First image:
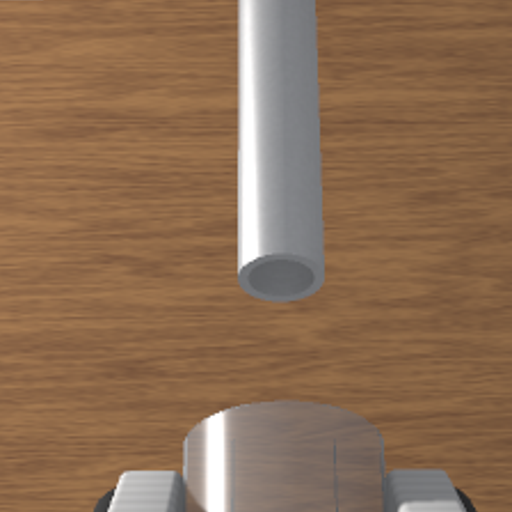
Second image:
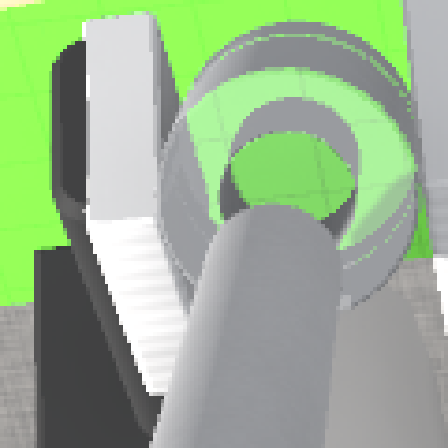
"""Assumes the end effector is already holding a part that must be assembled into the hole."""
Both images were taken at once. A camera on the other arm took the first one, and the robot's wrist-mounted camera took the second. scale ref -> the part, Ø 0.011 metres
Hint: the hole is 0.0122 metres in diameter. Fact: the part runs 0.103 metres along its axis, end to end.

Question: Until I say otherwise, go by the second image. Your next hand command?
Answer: It's lined up and straight, so push it straight in.
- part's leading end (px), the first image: (281,278)
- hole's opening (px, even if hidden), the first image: (283,444)
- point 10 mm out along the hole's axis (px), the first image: (282,369)
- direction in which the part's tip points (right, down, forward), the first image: [0.01, 0.90, -0.43]
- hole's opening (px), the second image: (287,198)
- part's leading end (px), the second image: (273,270)
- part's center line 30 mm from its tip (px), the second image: (250,389)
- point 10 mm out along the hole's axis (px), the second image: (282,228)
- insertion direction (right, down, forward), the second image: [-0.01, -0.27, 0.96]
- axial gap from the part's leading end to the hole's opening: 23.0 mm
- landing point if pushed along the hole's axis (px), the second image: (287,198)
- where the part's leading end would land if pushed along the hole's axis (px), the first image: (283,444)
